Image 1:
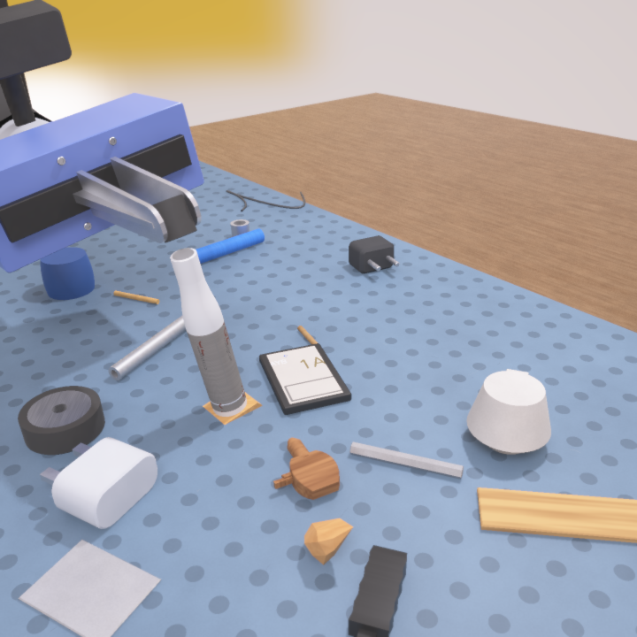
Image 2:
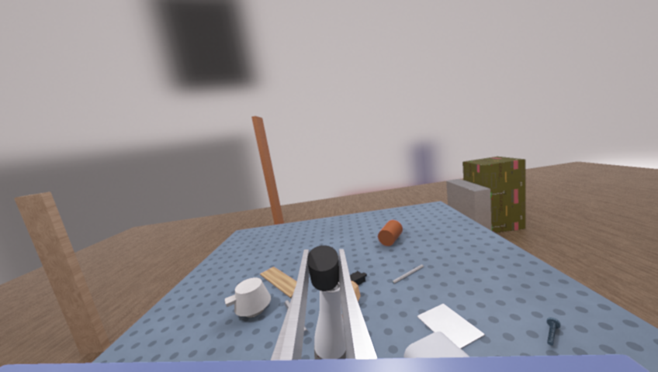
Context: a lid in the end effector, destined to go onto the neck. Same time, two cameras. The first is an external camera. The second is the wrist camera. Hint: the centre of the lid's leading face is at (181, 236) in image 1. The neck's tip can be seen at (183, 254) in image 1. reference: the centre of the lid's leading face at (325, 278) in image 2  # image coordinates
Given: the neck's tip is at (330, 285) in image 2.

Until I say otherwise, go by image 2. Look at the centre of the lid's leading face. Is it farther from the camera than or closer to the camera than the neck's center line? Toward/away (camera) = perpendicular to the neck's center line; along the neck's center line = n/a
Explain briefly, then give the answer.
Image 2: leading end at (325, 278), neck at (330, 285)
Image 1: leading end at (181, 236), neck at (183, 254)
Let g be the gap along the axis, d the offset away from image 2's camera, and s the offset to the right in image 2
s ≈ -3.6 mm
In image 2 it looks 4.5 mm out along the axis: 0.83 g + 0.56 d + 0.01 s = 4.5
In image 1 it looks 9.3 mm out along the axis: 0.89 g - 0.41 d - 0.18 s = 9.3
Solving: g = 8.0 mm, d = -3.7 mm
So: closer
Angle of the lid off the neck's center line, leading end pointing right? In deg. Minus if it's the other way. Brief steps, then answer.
Leading end at (325, 278)
20 mm back along its center line: (322, 258)
If it were straight, that would be at (325, 248)
The difference has a component of 2.3 px left
At about 1.65 px/mm, that's 2.3 / 1.65 = 1.4 mm
Its back end leans asin(1.4 / 20) = 4° that way, so its leading end points right
So: 4
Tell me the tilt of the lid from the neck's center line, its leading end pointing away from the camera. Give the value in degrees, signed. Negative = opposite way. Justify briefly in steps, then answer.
If it were straight, the lid would be seen about 58° from end-on
It's seen about 34° from end-on
Its back end leans 58 - 34 = 24° closer to the camera, so its leading end points farther from the camera
So: 24
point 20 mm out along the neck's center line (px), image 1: (172, 221)
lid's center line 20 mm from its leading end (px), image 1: (166, 201)
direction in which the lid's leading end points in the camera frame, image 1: [0.35, 0.91, 0.22]
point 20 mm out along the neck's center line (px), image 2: (330, 257)
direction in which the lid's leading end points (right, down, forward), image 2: [0.07, 0.82, 0.58]
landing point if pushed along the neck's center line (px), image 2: (325, 289)
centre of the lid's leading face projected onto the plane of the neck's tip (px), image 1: (185, 249)
